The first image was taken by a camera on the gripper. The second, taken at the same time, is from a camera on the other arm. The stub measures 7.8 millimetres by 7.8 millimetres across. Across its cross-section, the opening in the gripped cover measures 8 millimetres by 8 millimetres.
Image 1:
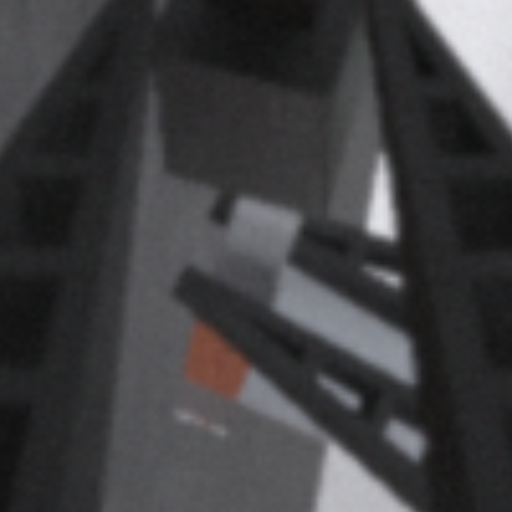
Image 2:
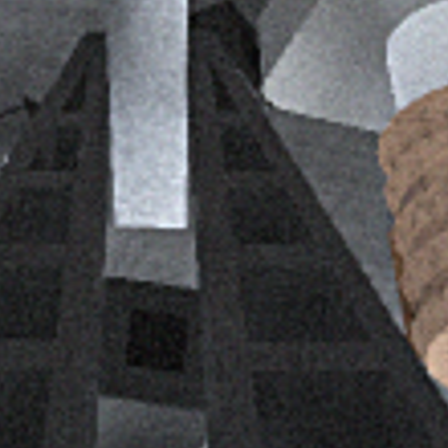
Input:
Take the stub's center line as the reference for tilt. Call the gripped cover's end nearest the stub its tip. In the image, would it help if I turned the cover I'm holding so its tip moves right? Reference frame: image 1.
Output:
No

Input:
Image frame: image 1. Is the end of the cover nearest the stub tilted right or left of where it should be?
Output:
right

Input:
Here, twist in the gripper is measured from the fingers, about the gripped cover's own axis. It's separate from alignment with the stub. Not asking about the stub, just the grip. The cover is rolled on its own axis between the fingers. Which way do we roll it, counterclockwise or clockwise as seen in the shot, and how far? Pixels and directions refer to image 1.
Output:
Counterclockwise, 18°

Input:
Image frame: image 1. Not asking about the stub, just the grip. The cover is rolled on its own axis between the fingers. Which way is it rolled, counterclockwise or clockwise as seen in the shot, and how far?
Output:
Clockwise, 18°

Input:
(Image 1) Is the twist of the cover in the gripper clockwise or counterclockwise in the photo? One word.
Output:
clockwise

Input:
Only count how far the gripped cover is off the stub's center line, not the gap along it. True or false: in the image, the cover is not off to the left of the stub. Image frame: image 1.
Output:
False

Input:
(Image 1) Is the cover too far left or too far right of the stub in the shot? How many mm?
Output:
Left, 2.8 mm

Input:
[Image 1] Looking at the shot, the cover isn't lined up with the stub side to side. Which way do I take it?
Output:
Right

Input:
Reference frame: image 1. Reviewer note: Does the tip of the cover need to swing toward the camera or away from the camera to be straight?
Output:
The tip needs to swing 7° away from the camera.

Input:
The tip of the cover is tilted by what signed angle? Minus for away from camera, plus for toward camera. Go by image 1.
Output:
+7°
